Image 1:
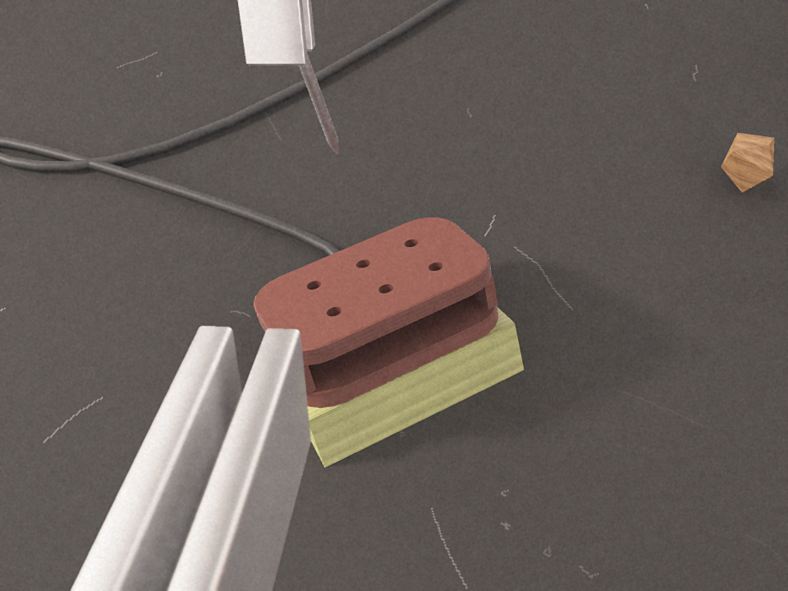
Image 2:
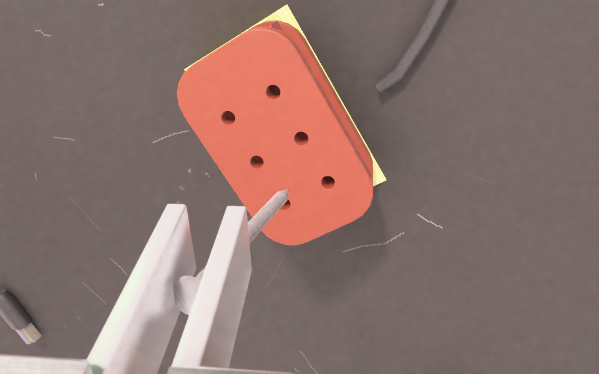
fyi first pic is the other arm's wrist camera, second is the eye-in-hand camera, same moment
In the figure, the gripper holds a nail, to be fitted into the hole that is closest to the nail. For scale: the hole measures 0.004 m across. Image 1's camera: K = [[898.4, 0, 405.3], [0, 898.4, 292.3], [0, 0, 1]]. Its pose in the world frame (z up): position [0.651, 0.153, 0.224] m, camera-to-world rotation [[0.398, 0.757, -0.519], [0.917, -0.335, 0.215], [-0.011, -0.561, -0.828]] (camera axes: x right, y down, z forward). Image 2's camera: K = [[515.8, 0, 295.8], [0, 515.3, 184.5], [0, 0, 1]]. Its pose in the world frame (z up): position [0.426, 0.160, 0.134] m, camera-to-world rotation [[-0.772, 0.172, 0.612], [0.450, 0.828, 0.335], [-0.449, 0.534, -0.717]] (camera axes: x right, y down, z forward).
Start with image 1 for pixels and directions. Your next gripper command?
Swing the nail's back end 4.5° to the right and 10.2° away from the viewer, pivoting on its leading end. Shift the nail 0.9 mm to the left and 1.1 mm toward the viewer. Then push it straight in.
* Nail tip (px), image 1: [338, 154]
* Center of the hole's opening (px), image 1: [363, 263]
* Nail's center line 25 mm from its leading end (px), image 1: [308, 73]
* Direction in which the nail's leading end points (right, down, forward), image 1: [0.23, 0.66, 0.71]
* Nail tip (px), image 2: [287, 190]
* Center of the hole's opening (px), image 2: [301, 138]
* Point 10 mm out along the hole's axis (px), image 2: [296, 150]
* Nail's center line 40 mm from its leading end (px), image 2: [200, 285]
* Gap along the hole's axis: 33.4 mm
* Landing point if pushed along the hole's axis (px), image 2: [305, 140]
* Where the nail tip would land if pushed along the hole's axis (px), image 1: [366, 260]
